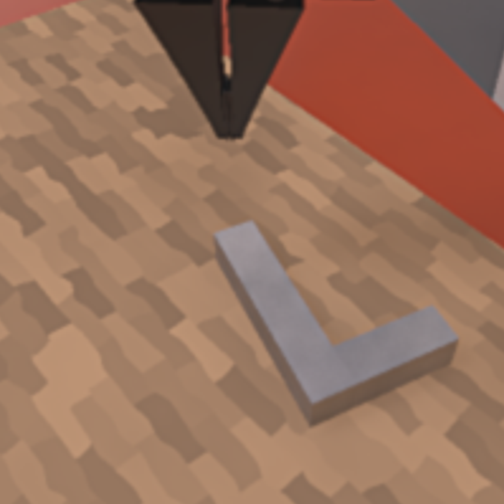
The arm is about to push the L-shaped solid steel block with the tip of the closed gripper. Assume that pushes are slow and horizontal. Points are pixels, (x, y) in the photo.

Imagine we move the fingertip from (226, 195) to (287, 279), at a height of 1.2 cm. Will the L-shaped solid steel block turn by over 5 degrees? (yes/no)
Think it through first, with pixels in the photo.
In the photo, it goes mostly down.
The center of mass is at (315, 328). Projected to the push's height, it's at (316, 322).
The push's line passes through the center of mass.
Pushing down, through the center of mass, slides it with almost no turn.
Answer: no
